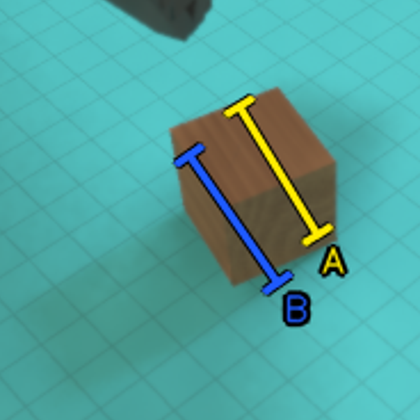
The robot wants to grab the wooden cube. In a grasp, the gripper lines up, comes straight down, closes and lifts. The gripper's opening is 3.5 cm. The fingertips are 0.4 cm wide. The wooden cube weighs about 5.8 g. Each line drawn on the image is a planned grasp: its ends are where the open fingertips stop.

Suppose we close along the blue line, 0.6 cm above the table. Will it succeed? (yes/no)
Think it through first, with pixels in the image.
Open fingertips: (189, 155) and (277, 282)
Way in: clear.
The fingers overlap it by 1.5 cm from their tips.
Width at the pads: 2.0 cm
Once gripped, the pads press on it head-on.
Weight: about 5.8 g
Center of mass: (255, 186), 0.6 cm horizontally from the middle of where it's gripped
The pads can hold that.
Answer: yes
